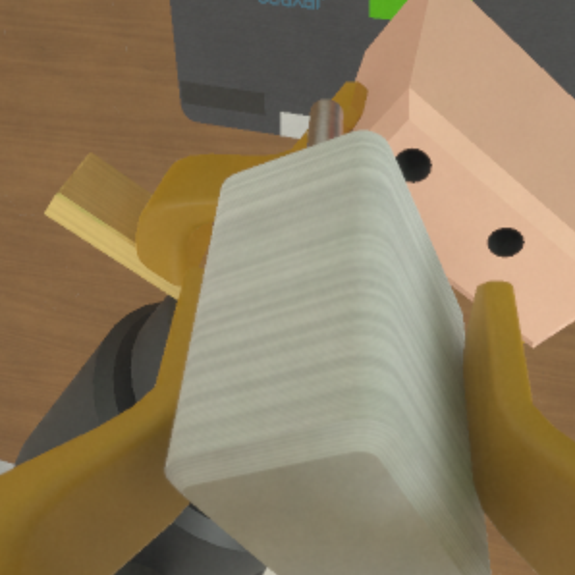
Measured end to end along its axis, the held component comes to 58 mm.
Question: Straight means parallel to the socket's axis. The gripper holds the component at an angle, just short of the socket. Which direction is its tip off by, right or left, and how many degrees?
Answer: Left, 8 degrees

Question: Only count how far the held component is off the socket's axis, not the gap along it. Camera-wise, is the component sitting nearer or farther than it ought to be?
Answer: nearer

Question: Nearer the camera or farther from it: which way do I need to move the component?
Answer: Farther from it.

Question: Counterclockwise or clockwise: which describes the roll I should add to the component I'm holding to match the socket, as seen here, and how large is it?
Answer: Counterclockwise, 30°.

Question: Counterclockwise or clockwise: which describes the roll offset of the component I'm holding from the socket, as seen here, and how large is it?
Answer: Clockwise, 30°.

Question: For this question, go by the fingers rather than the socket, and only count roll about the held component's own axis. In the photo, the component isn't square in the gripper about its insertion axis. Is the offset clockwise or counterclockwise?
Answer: Counterclockwise

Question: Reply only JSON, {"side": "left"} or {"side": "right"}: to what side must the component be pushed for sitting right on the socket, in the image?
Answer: {"side": "right"}

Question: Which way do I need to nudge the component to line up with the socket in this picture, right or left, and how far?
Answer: Right, 16.1 mm

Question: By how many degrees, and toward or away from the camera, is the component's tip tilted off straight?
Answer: 5 degrees, toward the camera.

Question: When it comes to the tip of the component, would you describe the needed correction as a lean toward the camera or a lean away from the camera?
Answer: Away

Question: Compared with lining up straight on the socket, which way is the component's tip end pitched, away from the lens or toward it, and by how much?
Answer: Toward the lens, 5°
